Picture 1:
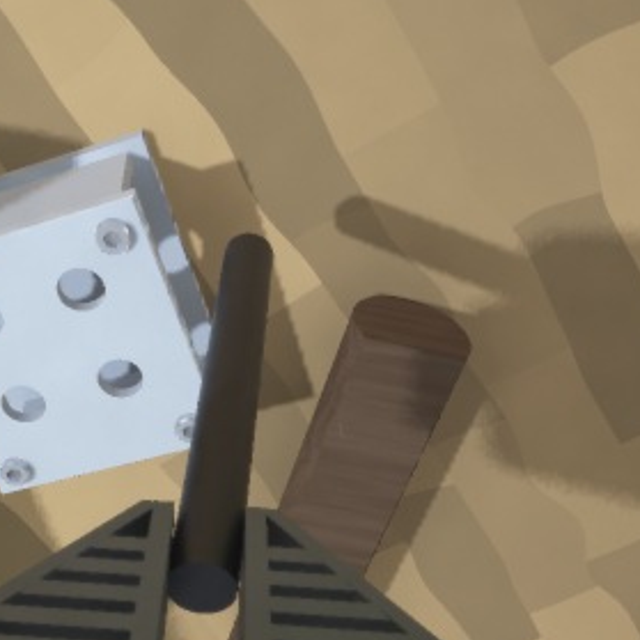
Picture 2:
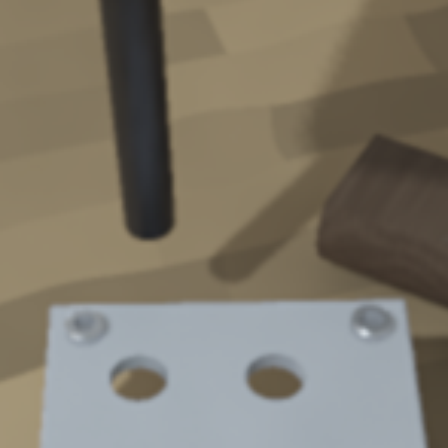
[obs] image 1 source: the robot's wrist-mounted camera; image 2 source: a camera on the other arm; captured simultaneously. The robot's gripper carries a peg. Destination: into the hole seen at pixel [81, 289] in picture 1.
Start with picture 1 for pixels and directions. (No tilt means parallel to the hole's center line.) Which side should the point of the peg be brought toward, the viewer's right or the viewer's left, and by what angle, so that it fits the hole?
The viewer's left, 5°
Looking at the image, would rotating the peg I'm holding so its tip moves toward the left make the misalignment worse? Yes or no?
No
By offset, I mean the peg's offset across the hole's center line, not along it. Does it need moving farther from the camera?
Yes.
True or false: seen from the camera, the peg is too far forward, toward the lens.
True
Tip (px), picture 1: (248, 255)
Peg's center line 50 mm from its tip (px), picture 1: (222, 437)
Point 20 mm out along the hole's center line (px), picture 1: (68, 353)
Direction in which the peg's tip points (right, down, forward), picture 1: [0.13, -0.65, 0.75]
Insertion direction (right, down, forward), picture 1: [0.05, -0.65, 0.76]
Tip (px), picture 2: (149, 220)
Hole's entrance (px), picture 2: (138, 378)
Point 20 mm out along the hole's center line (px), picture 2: (133, 285)
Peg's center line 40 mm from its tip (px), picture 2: (132, 24)
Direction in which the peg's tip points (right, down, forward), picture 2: [0.12, 0.55, 0.83]
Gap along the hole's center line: 2 mm
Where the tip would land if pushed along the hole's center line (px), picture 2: (150, 230)
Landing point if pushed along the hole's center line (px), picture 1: (248, 249)
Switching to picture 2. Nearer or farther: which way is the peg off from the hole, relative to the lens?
Farther
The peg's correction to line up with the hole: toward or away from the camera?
Toward
